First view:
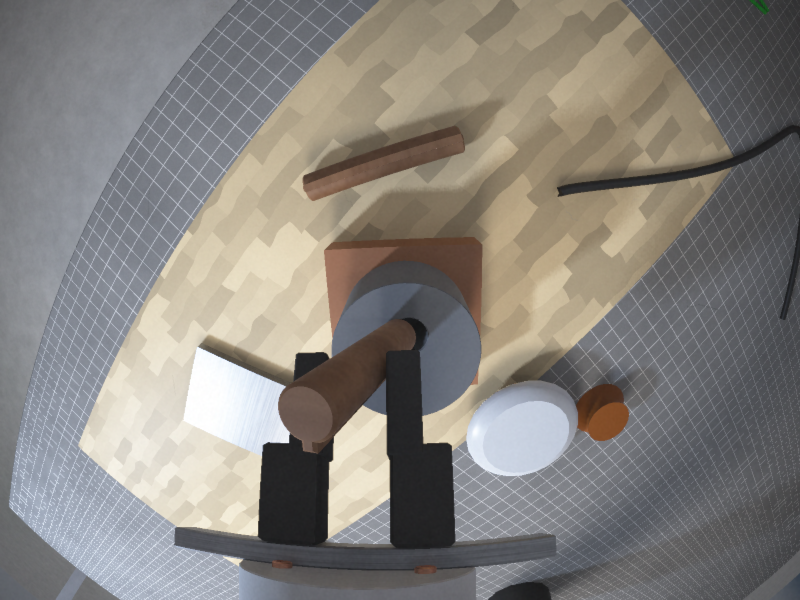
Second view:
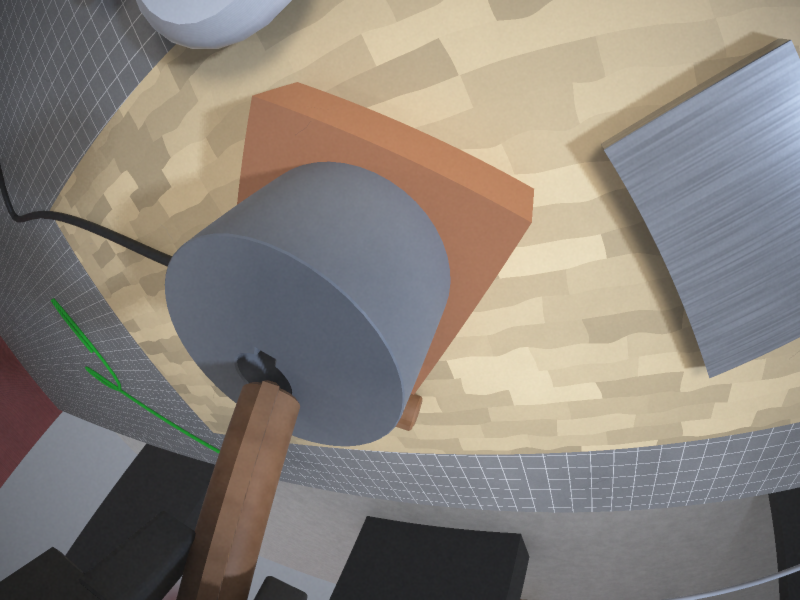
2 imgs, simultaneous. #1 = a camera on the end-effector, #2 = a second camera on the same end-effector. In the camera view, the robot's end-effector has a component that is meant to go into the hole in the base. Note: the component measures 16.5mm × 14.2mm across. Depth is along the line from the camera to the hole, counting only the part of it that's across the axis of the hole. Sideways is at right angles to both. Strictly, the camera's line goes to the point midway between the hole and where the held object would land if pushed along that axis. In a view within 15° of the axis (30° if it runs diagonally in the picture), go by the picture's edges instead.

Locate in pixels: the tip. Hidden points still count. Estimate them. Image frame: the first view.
(398, 336)
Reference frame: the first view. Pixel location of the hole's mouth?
(408, 336)
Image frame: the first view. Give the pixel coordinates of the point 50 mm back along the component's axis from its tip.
(354, 373)
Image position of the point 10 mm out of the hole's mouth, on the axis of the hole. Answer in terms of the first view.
(409, 346)
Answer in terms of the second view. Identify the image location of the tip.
(272, 394)
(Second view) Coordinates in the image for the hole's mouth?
(262, 378)
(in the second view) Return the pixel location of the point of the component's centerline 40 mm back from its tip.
(221, 561)
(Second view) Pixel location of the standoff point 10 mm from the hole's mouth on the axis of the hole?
(239, 409)
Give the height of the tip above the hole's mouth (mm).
2.0 mm
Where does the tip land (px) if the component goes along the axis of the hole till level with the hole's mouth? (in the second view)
(276, 388)
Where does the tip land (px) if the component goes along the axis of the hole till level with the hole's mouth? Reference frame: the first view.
(398, 334)
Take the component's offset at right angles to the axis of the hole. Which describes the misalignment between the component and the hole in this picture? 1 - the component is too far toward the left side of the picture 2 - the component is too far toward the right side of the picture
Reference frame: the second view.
2
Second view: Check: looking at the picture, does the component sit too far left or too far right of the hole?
Too far right
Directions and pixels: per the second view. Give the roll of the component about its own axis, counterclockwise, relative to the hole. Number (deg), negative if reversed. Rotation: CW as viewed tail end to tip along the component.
0.0
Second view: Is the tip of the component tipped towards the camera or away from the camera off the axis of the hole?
towards
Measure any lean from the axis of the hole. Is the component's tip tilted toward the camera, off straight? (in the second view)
Yes.
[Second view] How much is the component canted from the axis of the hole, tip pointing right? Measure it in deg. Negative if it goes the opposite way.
-15.3
